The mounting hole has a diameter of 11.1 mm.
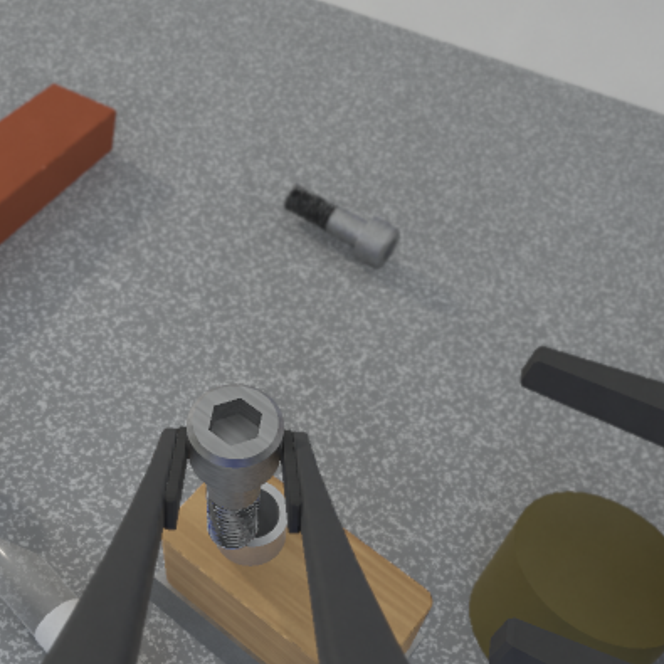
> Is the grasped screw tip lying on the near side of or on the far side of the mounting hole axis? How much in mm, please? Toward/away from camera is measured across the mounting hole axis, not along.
near side, 3 mm
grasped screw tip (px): [232, 527]
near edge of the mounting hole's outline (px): [250, 538]
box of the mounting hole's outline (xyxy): [222, 487, 279, 538]
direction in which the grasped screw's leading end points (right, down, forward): [-0.02, 0.50, 0.87]
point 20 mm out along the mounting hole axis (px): [254, 463]
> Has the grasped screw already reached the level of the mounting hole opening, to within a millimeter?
yes
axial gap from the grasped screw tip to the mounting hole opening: 0 mm
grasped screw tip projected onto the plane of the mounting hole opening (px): [232, 527]
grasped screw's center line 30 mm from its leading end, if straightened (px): [234, 451]
